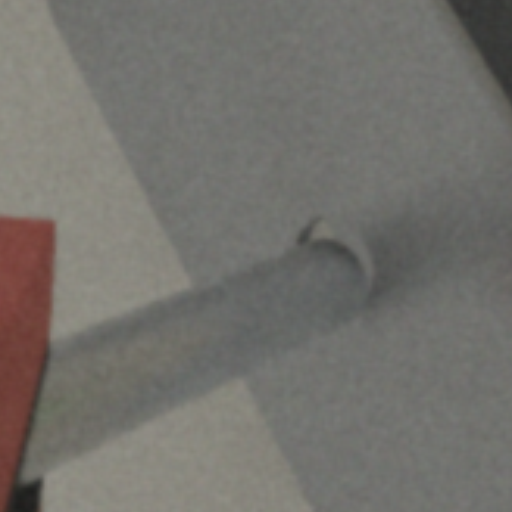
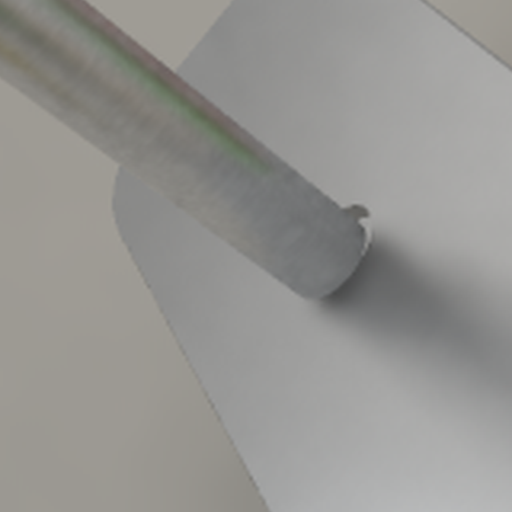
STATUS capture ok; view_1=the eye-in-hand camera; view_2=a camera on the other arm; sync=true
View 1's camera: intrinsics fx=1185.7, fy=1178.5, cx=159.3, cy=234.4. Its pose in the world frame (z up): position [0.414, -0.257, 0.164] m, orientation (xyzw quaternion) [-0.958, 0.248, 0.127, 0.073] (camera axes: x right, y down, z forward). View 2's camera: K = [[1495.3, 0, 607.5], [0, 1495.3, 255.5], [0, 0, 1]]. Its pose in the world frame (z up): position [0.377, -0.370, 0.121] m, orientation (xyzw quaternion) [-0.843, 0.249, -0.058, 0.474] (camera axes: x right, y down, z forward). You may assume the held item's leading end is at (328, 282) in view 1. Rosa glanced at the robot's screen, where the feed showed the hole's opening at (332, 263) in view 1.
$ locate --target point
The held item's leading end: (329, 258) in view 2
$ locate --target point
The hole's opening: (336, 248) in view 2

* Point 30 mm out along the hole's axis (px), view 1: (115, 346)
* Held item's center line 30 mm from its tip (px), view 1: (130, 369)
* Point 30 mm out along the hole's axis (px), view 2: (85, 82)
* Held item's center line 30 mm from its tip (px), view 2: (93, 77)
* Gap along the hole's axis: 0.8 mm
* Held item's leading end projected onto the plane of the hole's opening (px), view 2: (335, 262)
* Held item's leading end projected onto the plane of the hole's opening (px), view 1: (333, 280)
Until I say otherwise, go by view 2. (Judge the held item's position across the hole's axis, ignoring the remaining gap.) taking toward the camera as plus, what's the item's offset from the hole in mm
+1.3 mm
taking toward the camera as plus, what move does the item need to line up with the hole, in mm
-1.3 mm
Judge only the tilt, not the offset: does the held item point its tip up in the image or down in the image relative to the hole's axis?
Down
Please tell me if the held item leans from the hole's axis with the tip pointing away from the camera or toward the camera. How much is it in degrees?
Away, 3°
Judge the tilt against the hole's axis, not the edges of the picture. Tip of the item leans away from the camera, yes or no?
Yes
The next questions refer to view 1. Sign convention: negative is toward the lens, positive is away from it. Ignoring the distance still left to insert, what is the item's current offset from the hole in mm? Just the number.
0.7
